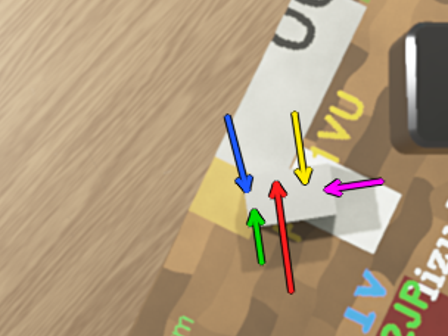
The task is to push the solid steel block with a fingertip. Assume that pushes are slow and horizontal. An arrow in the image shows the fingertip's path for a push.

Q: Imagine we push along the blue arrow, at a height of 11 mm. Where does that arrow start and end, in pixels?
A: From (227, 116) to (246, 190)

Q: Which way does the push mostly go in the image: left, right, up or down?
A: down

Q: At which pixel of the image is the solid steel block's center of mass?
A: (290, 195)

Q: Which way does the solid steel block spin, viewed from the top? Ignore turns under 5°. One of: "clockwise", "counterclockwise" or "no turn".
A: counterclockwise
